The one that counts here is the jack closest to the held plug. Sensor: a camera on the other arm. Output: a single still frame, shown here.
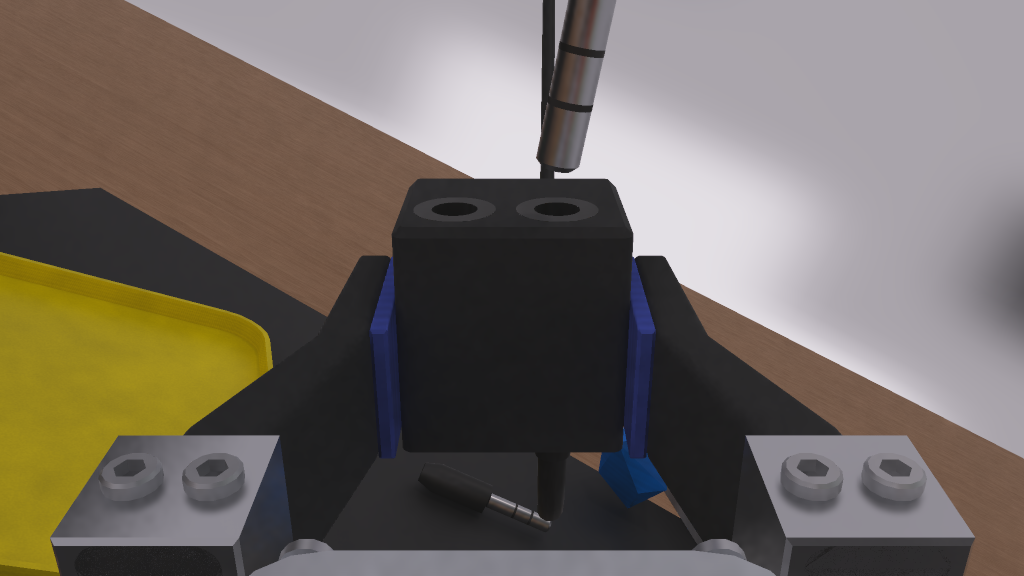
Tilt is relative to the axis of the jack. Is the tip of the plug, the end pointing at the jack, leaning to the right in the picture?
No

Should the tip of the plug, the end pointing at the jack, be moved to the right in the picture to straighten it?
Yes

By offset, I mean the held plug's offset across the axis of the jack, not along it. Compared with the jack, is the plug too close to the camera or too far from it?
Too close

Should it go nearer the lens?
No

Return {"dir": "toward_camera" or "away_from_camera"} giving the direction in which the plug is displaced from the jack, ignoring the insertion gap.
{"dir": "toward_camera"}
